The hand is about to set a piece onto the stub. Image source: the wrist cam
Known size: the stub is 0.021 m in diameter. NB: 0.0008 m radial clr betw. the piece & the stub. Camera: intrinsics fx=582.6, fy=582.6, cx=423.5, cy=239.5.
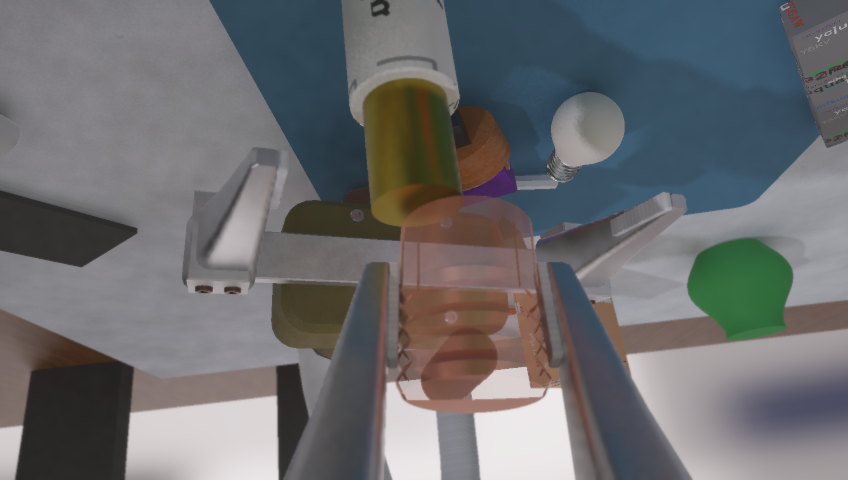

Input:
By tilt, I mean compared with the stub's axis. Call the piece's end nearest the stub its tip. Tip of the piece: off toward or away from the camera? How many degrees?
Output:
Away, 7.1°

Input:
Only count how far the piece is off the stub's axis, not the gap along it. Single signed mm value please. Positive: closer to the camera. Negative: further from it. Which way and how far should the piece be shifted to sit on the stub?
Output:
6.9

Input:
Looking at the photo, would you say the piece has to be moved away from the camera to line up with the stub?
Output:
No

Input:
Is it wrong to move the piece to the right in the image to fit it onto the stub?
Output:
Yes

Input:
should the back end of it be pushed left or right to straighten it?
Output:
right

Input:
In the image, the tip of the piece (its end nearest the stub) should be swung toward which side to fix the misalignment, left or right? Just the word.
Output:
left
